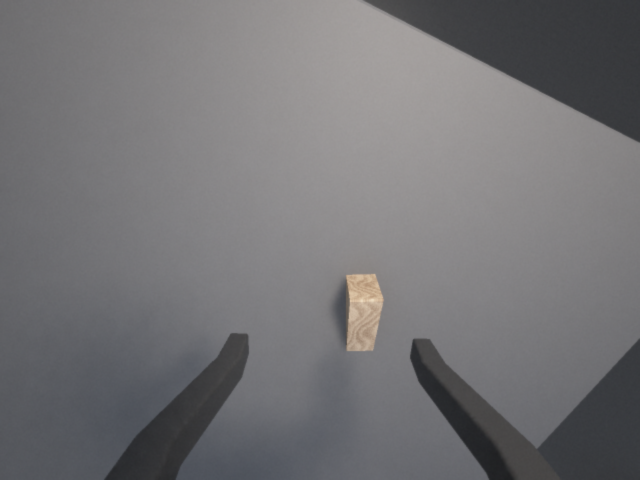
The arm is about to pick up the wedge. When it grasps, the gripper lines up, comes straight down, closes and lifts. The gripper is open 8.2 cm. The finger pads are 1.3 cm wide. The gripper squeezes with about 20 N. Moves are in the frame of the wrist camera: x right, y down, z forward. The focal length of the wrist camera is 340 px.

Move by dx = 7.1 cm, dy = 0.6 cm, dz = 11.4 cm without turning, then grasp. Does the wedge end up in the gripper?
No

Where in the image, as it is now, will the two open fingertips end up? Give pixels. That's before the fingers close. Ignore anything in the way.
[362, 309] and [459, 312]
